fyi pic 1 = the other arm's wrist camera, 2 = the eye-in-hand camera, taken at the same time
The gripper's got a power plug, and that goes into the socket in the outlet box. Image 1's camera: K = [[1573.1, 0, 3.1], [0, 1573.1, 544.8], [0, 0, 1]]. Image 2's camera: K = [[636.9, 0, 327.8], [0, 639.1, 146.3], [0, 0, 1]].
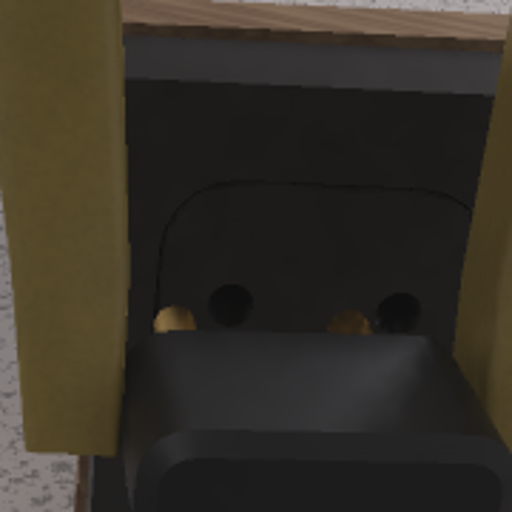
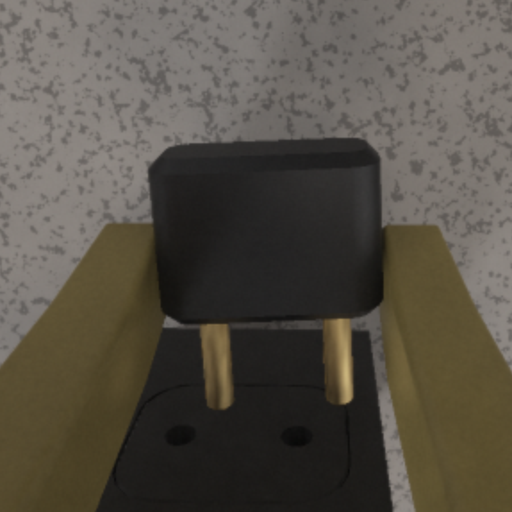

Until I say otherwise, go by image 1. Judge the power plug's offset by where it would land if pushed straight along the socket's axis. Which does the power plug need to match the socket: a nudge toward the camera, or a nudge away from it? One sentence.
It needs a nudge away from the camera.
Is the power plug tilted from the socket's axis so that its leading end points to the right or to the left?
Left
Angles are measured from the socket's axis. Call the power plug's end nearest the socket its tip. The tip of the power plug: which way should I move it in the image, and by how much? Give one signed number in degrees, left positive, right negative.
-3°
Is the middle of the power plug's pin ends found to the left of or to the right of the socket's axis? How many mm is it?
Left, 6.1 mm
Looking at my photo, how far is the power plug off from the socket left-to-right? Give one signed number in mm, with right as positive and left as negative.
-6.1 mm
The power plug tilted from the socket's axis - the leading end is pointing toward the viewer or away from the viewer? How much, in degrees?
Toward, 1 degree
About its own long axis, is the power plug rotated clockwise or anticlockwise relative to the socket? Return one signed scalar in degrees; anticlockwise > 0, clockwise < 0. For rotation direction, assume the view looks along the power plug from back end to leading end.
1
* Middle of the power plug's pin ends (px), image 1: (260, 324)
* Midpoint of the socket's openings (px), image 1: (314, 309)
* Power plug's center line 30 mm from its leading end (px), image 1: (305, 451)
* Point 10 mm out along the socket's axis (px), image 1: (325, 345)
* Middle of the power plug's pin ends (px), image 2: (280, 401)
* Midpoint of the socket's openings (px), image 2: (238, 435)
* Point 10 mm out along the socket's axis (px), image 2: (237, 380)
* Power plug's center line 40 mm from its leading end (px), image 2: (265, 157)
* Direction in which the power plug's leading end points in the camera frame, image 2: [0.04, 0.98, 0.21]
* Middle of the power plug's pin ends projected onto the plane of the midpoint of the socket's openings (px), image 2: (280, 438)
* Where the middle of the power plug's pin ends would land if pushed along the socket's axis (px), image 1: (254, 301)
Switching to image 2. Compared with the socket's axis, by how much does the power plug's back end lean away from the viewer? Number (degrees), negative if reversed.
1
